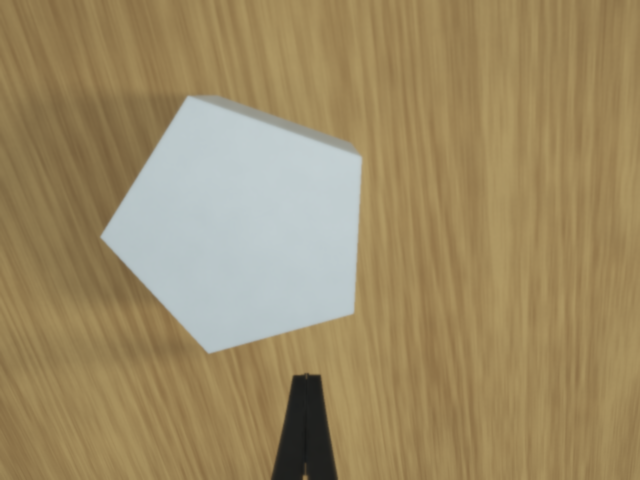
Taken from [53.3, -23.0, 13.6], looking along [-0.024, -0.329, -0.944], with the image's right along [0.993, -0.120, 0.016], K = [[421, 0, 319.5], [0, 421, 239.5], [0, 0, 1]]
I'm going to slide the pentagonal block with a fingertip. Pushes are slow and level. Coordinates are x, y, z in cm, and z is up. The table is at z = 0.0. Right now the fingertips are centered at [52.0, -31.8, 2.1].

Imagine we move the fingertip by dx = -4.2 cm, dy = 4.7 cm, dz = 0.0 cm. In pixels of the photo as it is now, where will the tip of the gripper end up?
[144, 265]

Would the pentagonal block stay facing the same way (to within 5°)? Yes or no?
No

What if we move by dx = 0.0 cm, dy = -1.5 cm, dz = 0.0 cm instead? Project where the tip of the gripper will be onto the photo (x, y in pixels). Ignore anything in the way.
[313, 418]

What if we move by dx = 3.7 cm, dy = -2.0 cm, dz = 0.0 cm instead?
[422, 417]
